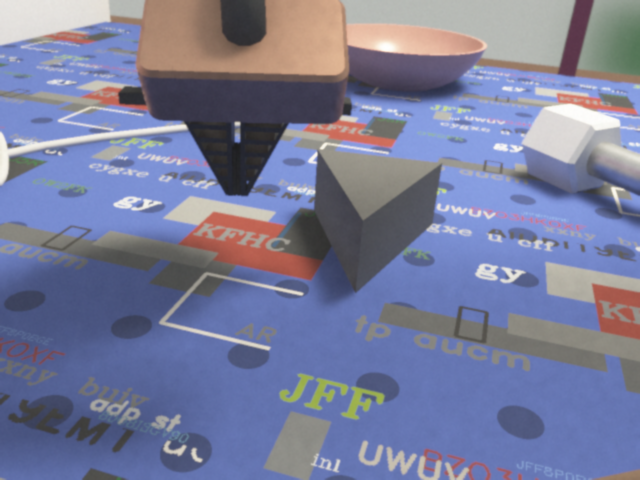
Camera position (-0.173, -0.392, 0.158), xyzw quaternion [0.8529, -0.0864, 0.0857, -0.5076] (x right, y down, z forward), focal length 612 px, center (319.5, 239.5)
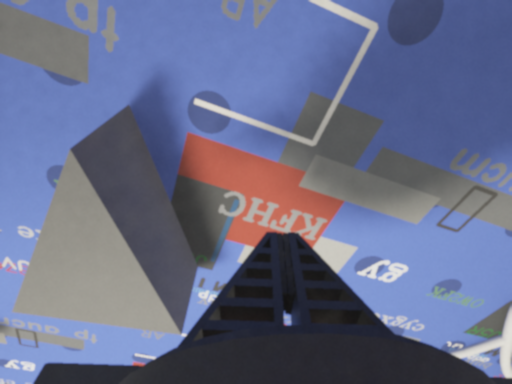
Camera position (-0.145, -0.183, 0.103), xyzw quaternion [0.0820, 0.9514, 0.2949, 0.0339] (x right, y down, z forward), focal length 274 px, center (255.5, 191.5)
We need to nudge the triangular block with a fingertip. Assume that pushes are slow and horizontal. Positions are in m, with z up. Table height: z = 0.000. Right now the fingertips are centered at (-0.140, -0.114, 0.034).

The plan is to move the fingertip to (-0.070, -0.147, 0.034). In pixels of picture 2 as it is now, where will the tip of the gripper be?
(44, 193)

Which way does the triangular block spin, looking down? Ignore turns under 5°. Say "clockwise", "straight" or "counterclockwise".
counterclockwise

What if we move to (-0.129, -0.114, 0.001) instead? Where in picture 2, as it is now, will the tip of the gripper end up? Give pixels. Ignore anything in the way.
(252, 192)

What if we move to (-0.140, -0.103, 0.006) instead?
(280, 215)

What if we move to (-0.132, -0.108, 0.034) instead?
(260, 256)

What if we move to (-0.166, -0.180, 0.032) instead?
(360, 2)

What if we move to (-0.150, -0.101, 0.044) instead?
(315, 287)

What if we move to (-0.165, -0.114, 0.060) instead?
(378, 302)
